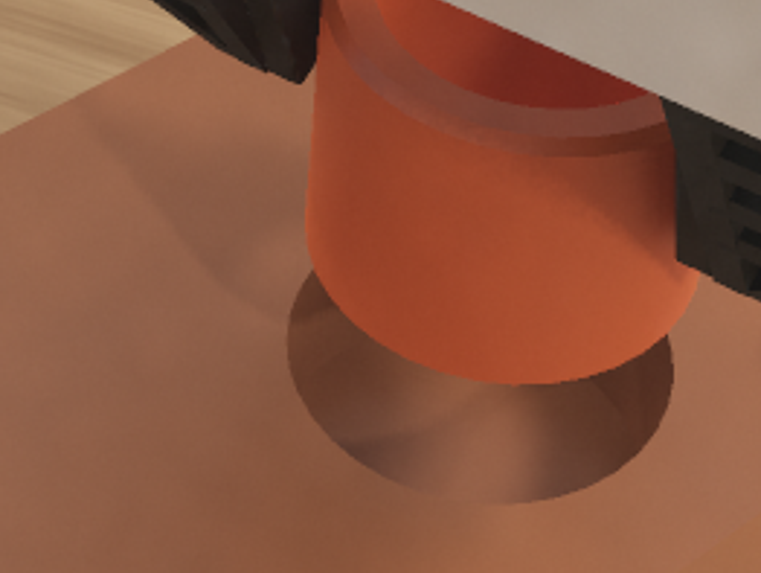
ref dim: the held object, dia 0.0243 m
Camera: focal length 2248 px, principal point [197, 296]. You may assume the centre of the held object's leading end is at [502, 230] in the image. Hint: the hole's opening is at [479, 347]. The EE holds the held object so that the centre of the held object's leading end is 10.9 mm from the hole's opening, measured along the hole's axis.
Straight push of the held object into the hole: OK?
Yes. It's lined up and straight, so slide it straight in.
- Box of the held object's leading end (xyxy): [305, 93, 699, 384]
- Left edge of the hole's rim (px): [290, 314]
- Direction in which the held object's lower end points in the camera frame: [-0.02, 0.66, 0.75]
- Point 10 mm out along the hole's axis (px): [497, 243]
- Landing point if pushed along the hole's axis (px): [481, 345]
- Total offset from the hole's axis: 0 mm
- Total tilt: 0°
